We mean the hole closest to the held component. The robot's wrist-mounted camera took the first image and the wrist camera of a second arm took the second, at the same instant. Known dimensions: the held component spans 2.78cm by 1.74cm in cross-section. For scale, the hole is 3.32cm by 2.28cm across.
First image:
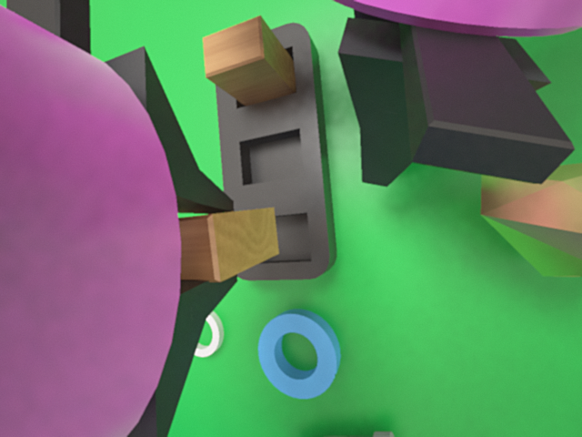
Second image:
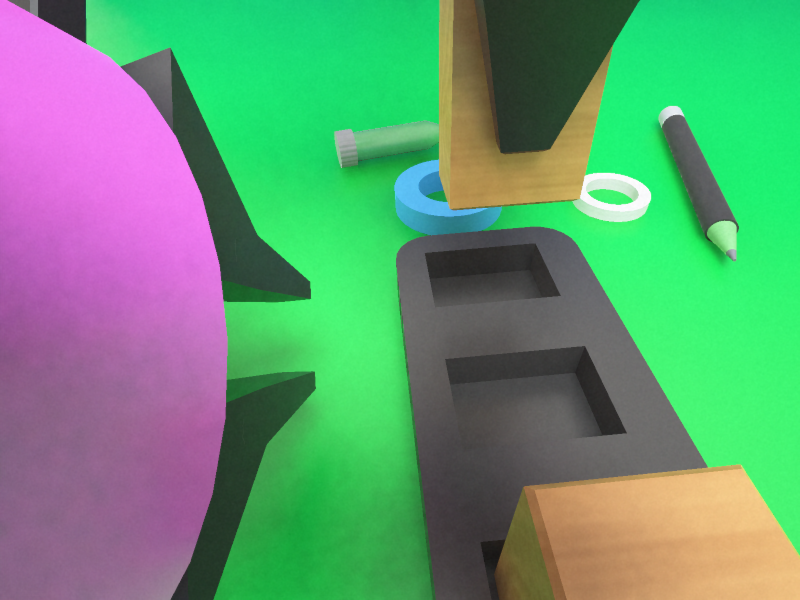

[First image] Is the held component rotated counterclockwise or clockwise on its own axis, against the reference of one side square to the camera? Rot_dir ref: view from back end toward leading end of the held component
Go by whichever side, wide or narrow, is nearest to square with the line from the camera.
clockwise

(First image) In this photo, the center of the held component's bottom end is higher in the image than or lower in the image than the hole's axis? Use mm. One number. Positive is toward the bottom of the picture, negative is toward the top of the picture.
-4

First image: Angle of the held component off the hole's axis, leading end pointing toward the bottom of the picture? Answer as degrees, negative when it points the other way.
-5

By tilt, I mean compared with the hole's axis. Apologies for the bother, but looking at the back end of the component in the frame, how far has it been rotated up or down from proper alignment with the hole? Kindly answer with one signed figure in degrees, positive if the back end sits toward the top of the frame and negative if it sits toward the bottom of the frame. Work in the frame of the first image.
-5°
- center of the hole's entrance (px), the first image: (276, 239)
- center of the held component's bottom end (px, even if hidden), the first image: (245, 232)
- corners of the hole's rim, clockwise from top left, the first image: (245, 219), (307, 212), (311, 261), (248, 264)
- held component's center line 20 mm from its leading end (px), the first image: (214, 240)
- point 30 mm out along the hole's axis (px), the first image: (245, 244)
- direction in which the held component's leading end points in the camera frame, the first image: [0.36, -0.08, 0.93]
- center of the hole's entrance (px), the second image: (488, 273)
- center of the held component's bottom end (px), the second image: (504, 189)
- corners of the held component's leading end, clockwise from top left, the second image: (443, 179), (550, 171), (573, 201), (453, 210)
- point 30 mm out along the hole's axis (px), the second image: (500, 176)
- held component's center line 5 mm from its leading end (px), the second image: (506, 168)
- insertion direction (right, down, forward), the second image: [0.05, 0.71, 0.70]
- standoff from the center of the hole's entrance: 29 mm
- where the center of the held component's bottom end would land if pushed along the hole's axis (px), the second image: (492, 283)
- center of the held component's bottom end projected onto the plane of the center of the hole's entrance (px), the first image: (276, 230)

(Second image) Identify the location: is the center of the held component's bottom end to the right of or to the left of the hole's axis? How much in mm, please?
right, 1 mm

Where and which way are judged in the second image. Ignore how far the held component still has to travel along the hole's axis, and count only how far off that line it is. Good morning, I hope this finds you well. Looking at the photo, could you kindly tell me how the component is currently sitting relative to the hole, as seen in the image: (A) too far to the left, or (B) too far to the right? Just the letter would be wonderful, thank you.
B
